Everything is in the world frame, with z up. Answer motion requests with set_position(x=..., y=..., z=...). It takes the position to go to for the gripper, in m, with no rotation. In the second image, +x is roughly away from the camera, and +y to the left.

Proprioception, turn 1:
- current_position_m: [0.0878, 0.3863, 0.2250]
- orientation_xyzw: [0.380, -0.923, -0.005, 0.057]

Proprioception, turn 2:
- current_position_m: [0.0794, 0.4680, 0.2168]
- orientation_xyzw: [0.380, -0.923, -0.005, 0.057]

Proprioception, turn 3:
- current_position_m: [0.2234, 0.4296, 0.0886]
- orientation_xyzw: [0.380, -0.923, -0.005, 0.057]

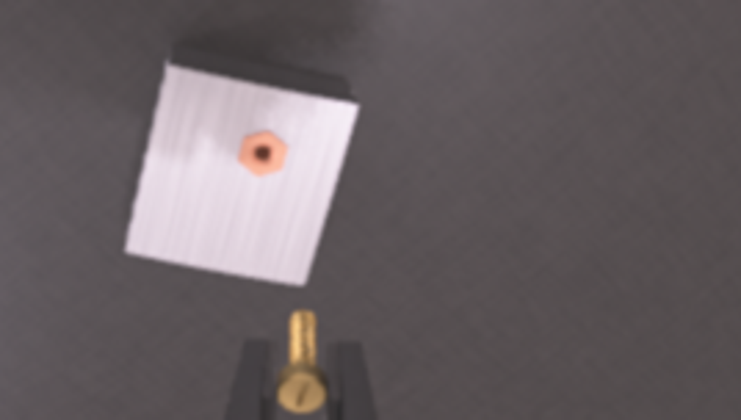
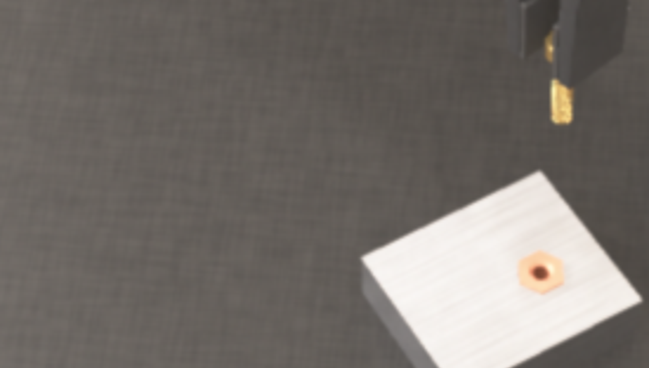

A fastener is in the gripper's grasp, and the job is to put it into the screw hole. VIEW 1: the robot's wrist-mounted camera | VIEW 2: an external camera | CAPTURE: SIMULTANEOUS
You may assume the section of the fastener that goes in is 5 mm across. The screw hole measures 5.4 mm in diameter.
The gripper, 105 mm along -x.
set_position(x=0.1184, y=0.4296, z=0.0886)
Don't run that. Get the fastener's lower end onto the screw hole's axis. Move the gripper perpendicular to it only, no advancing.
set_position(x=0.2286, y=0.4311, z=0.0886)
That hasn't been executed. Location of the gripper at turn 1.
[0.0878, 0.3863, 0.2250]
